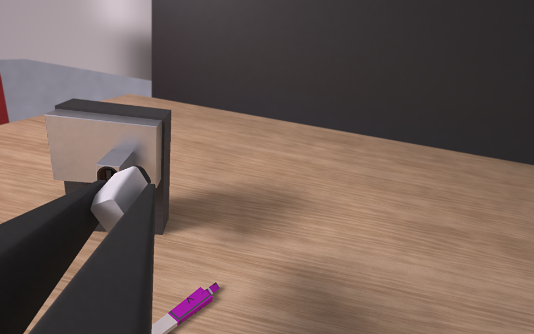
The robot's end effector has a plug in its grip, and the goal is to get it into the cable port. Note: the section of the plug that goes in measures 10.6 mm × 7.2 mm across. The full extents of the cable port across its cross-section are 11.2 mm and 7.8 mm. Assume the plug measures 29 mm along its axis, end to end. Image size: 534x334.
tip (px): [139, 176]
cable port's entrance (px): [108, 179]
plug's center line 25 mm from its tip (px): [116, 210]
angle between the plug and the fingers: 3.7°
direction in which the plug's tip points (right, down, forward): [-0.07, -0.41, 0.91]
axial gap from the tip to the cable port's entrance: 1.75 cm
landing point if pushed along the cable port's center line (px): [150, 160]
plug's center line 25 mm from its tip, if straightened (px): [118, 208]
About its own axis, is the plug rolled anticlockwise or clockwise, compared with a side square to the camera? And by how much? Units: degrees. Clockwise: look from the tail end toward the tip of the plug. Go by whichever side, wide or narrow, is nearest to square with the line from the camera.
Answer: clockwise, 30.3°
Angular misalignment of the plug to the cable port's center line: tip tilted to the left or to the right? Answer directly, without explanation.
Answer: right
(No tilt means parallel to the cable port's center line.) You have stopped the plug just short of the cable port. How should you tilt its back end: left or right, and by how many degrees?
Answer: Right, 2.1°
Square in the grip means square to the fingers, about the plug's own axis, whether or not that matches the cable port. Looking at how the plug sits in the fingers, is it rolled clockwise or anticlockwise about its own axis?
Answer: anticlockwise
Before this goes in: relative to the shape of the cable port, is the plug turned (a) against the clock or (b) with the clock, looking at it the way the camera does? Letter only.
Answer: a
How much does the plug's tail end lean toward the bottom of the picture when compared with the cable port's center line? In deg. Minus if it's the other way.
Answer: 1.0
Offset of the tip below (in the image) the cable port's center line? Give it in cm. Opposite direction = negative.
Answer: -0.84
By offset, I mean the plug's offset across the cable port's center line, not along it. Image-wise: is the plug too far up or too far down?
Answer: Too far up
